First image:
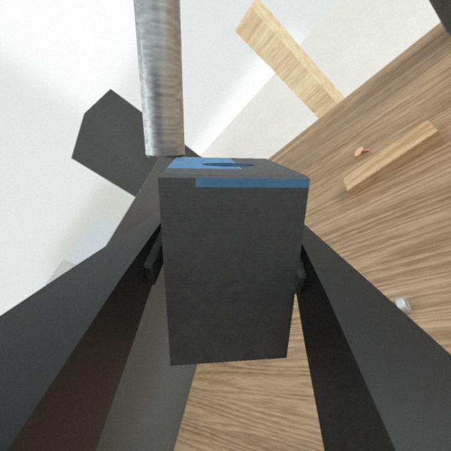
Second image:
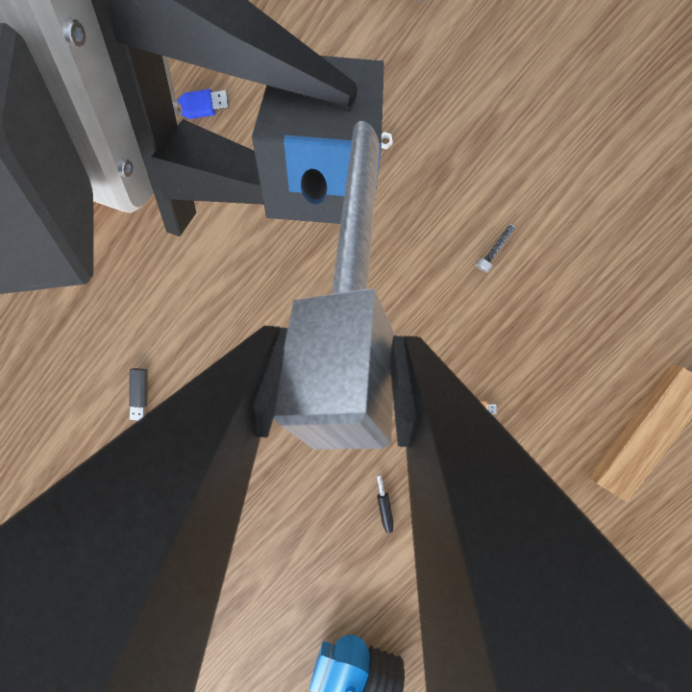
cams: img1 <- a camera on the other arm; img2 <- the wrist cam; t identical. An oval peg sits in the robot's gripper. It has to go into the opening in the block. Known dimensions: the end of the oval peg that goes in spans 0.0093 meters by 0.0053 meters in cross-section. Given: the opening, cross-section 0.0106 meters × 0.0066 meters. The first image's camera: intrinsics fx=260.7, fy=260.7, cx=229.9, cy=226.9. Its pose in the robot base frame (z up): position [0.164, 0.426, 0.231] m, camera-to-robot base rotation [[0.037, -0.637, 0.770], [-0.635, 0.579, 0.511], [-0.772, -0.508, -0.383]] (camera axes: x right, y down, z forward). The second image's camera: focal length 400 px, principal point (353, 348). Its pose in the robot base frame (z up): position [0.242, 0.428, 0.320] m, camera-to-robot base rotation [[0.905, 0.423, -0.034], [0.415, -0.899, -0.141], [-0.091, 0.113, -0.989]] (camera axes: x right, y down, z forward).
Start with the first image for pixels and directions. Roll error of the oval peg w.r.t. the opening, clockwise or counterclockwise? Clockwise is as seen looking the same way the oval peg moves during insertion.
Counterclockwise
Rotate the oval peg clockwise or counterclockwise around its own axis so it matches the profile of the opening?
Clockwise
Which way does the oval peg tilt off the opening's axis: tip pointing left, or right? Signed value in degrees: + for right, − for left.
-0.1
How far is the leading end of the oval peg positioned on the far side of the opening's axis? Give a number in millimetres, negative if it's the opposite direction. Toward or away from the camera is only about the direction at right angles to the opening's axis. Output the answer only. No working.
12.4
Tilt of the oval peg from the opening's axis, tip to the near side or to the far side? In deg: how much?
Far side, 1.7°
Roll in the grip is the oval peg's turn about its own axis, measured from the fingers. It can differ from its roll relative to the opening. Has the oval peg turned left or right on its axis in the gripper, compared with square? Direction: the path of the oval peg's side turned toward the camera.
Right
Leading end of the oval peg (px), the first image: (166, 156)
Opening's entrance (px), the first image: (228, 164)
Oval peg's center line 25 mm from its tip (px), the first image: (159, 31)
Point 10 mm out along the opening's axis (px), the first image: (229, 110)
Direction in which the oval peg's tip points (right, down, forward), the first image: [-0.03, 0.93, 0.37]
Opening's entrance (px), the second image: (313, 187)
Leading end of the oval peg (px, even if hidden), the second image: (366, 139)
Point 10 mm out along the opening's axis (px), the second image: (309, 215)
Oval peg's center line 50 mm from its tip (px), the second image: (345, 332)
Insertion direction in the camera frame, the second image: [0.05, -0.87, 0.49]
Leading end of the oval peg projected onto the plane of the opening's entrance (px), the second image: (366, 139)
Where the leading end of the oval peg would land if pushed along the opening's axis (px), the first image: (166, 157)
